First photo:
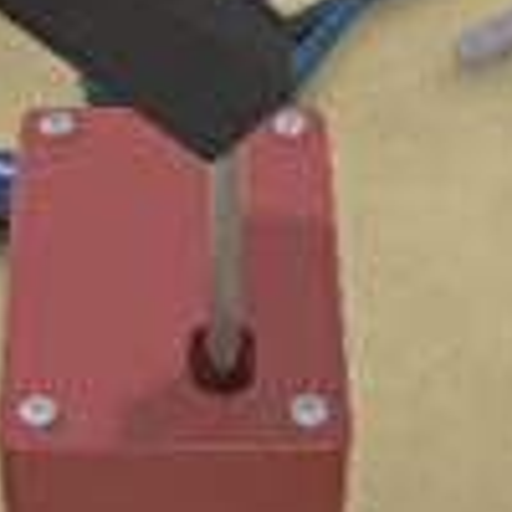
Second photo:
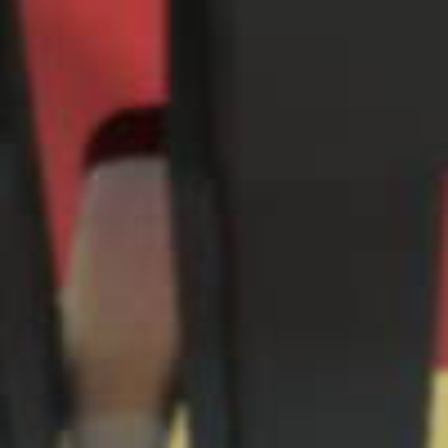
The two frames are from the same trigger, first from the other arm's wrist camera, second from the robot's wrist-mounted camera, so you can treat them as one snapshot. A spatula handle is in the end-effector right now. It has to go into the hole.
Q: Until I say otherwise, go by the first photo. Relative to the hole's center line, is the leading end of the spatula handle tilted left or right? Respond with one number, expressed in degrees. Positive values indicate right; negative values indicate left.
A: 0
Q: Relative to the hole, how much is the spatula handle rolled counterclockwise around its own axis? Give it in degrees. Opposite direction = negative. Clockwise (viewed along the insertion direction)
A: 0
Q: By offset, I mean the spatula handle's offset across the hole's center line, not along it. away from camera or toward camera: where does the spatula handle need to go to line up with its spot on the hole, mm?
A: away from camera, 2.0 mm
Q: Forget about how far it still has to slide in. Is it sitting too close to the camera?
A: Yes
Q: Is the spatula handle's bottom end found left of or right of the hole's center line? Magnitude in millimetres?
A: 0.1 mm right
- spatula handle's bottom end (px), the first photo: (222, 356)
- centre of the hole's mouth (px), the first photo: (222, 357)
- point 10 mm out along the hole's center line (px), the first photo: (223, 300)
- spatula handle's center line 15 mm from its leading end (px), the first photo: (224, 268)
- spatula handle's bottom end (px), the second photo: (147, 174)
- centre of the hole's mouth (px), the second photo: (176, 165)
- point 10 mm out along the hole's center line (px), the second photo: (174, 200)
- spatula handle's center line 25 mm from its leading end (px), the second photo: (137, 270)
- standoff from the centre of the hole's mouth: 2.3 mm
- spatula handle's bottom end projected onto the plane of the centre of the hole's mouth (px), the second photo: (148, 166)
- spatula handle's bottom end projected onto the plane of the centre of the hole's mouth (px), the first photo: (222, 368)
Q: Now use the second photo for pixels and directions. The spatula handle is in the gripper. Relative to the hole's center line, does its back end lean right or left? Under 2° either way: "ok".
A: ok
